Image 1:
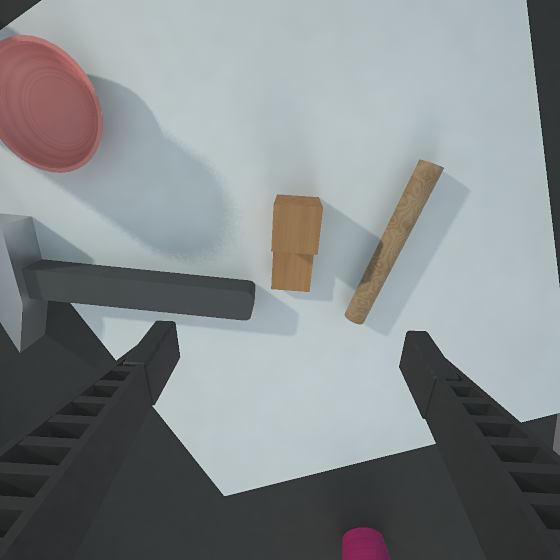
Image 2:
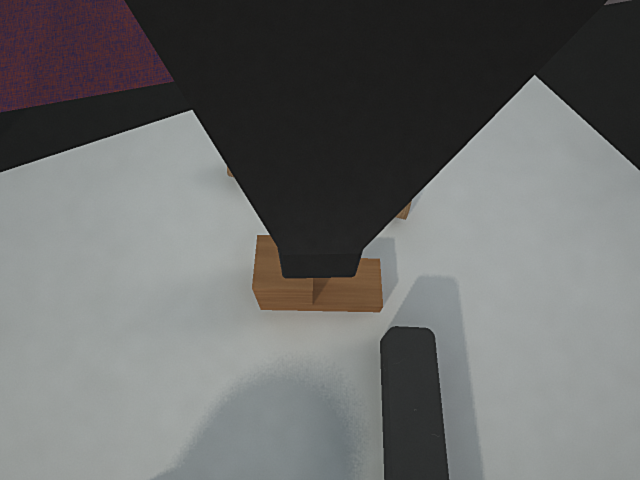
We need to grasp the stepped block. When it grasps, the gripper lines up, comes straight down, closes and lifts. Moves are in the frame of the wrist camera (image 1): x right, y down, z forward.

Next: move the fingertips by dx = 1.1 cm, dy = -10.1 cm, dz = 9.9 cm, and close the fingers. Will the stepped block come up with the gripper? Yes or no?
No

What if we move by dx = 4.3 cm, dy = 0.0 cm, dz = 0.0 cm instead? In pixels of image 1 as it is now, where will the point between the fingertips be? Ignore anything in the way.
[403, 344]

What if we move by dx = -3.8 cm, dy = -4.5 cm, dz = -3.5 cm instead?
[151, 203]

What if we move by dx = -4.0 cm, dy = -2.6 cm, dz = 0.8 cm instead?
[191, 277]

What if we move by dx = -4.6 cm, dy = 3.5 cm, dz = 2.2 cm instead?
[186, 412]

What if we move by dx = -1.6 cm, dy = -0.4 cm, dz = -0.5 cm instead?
[244, 335]

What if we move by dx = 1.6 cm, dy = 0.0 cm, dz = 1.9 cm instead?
[324, 335]

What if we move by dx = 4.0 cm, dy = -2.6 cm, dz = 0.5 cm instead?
[388, 277]

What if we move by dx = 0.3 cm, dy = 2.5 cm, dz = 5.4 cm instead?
[291, 369]
